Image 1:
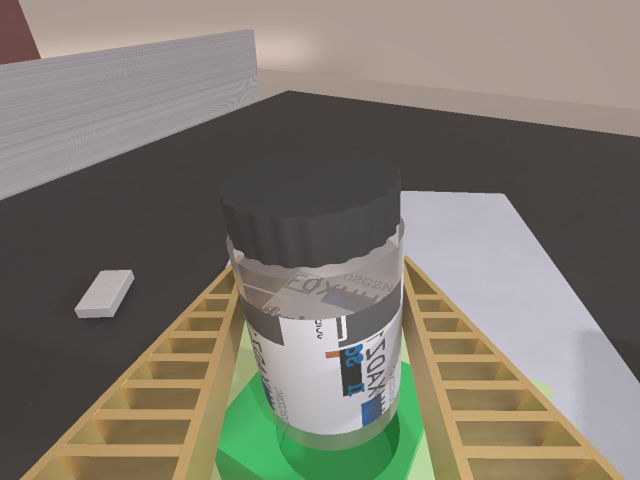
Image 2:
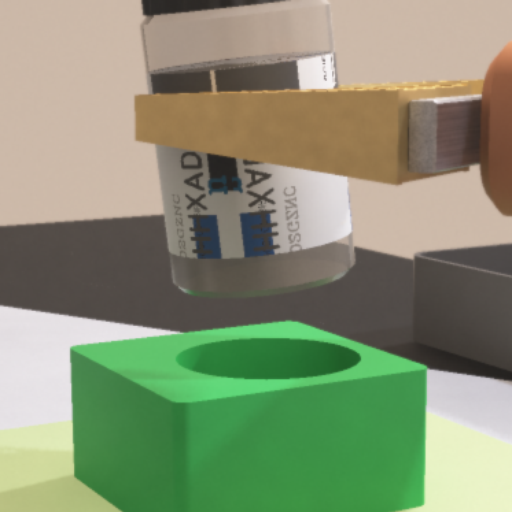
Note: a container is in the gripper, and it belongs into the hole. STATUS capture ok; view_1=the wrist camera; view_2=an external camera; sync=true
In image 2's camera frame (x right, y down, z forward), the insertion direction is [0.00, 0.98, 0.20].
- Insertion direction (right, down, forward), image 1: [0.00, 0.82, 0.57]
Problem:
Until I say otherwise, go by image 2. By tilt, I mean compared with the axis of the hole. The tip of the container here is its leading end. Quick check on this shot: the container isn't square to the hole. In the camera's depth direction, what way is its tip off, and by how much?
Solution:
Away from the camera, 2°
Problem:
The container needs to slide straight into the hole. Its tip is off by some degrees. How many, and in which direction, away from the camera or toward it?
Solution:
2 degrees, away from the camera.
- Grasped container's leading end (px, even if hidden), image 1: (333, 388)
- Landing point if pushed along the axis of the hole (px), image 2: (265, 359)
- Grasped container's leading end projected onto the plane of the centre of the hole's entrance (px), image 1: (332, 420)
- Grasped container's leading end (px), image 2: (264, 277)
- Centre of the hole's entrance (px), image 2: (268, 357)
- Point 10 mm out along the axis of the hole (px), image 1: (338, 405)
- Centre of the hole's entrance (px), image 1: (337, 420)
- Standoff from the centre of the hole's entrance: 21 mm
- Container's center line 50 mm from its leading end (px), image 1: (320, 275)
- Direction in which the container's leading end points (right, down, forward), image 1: [0.09, 0.86, 0.51]
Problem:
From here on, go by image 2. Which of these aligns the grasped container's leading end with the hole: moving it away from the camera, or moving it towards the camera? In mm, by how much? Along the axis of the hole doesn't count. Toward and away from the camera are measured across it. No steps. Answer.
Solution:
Away, 2 mm
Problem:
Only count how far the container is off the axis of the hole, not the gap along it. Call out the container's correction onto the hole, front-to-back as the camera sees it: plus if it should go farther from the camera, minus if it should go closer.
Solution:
+2 mm
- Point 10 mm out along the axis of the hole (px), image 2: (268, 319)
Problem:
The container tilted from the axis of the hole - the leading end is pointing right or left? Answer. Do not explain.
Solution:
Right
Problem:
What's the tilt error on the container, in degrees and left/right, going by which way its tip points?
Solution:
6° right
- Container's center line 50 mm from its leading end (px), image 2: (242, 81)
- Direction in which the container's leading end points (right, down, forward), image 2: [0.11, 0.96, 0.24]
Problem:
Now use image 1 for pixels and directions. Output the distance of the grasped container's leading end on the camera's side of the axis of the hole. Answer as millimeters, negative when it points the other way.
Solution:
0
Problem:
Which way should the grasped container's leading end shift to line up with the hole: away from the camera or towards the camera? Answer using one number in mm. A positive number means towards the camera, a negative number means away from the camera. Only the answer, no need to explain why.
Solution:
0
